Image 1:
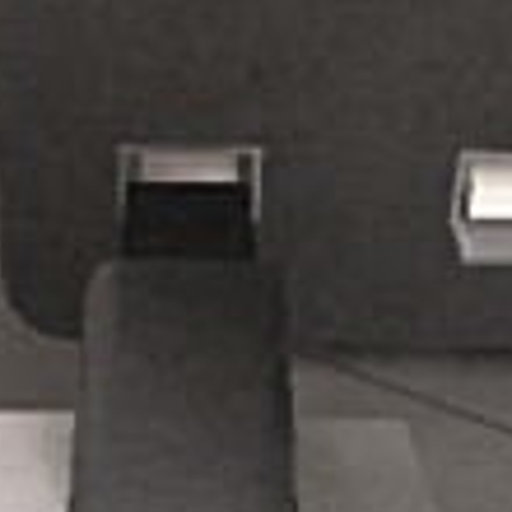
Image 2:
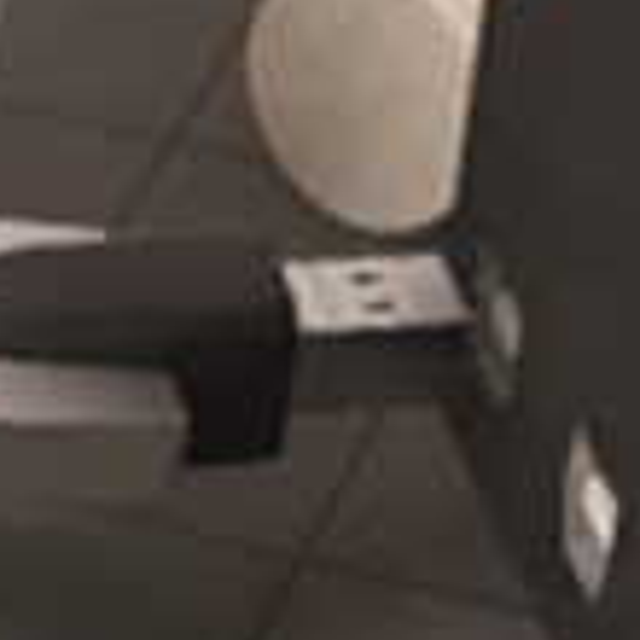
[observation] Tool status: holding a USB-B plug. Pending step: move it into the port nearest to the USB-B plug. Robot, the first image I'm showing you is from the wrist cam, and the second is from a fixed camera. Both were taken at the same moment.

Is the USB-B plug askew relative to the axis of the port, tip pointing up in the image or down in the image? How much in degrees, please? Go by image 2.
0 degrees
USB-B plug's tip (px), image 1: [188, 227]
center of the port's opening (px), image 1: [188, 203]
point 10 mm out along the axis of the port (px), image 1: [187, 293]
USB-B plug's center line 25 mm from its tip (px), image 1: [182, 496]
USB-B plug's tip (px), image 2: [451, 335]
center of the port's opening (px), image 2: [495, 333]
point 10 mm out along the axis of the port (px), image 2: [347, 342]
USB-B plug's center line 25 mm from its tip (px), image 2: [79, 357]
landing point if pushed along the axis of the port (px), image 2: [495, 332]
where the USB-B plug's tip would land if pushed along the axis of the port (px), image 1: [189, 201]

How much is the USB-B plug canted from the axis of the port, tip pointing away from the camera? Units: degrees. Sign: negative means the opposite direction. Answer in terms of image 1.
0

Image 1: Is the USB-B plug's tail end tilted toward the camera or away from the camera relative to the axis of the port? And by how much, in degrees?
0 degrees
